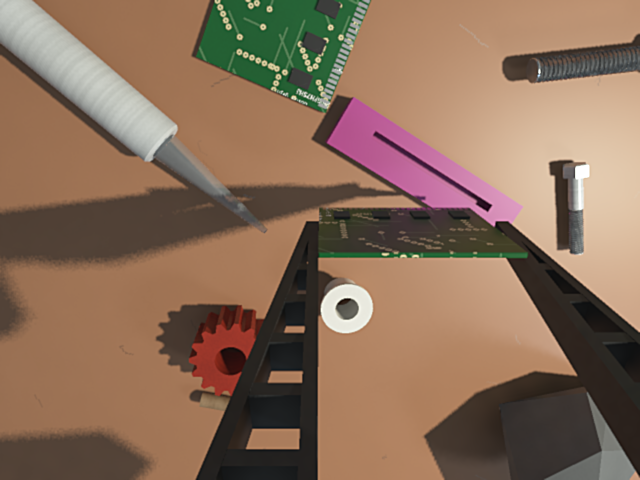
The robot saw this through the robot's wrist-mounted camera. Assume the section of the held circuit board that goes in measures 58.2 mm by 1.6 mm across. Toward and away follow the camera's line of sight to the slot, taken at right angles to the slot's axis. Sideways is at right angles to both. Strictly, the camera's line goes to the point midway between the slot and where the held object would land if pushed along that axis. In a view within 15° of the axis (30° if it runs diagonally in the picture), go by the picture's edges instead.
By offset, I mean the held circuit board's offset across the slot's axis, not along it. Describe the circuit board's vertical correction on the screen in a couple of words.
Move it up
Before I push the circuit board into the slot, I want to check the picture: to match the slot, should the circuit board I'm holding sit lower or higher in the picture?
higher
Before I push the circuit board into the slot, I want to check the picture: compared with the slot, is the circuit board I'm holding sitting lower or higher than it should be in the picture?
lower
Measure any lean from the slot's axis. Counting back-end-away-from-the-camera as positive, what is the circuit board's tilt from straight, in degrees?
-4 degrees
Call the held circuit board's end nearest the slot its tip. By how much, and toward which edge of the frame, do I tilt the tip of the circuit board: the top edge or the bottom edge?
5° toward the bottom edge
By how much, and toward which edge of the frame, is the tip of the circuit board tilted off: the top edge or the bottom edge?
5° toward the top edge
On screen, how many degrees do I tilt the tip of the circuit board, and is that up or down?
5°, down
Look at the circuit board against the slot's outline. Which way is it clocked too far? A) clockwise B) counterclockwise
B
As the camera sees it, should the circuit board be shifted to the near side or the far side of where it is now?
the far side
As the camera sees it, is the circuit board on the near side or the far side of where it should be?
the near side
